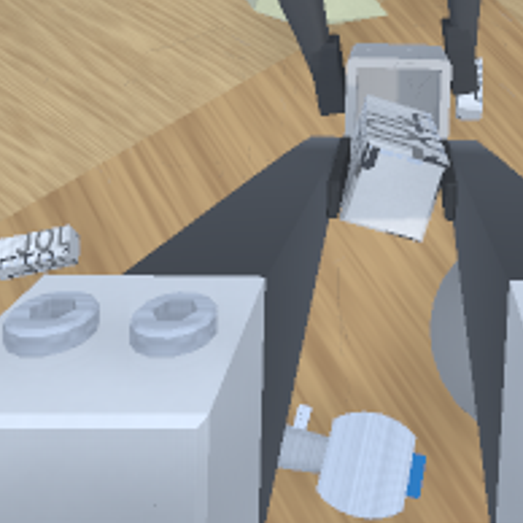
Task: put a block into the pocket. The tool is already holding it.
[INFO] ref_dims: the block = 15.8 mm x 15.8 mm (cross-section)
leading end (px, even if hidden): [388, 134]
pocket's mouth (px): [397, 110]
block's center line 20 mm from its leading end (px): [391, 161]
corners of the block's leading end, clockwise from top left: [369, 97], [426, 115], [406, 171], [349, 154]
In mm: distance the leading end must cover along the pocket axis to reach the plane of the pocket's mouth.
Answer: Unclear from nearly end-on: roughly 2 to 20 mm. A look from the side would settle it.
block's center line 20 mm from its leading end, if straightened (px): [387, 161]
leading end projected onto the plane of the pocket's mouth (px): [388, 126]
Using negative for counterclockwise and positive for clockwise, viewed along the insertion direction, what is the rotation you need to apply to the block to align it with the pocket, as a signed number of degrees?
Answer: -16°
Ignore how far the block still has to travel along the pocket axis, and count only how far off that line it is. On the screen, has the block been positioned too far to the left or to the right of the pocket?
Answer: It has been positioned too far to the left.
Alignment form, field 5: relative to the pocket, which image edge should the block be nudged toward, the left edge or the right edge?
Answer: Right edge
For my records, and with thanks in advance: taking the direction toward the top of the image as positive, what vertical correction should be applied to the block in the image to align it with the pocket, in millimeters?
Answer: +4.0 mm
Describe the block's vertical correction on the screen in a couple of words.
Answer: Move it up
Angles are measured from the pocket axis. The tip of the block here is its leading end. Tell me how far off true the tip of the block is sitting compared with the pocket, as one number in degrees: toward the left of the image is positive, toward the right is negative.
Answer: 2°
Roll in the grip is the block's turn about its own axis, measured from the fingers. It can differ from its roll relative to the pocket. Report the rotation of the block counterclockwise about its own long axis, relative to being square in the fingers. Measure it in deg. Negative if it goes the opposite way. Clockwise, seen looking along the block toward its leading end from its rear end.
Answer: -16
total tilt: 2 degrees
